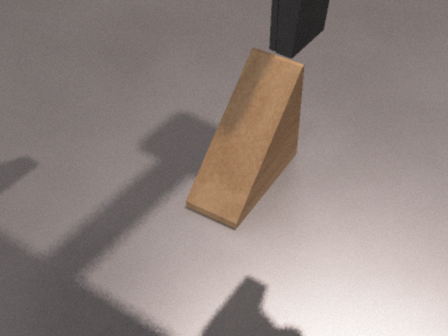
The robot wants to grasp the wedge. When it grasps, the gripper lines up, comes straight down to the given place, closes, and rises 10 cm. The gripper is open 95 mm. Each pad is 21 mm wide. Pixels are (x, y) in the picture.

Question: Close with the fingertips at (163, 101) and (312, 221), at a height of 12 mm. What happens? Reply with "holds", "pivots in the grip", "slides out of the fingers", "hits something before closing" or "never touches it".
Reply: holds
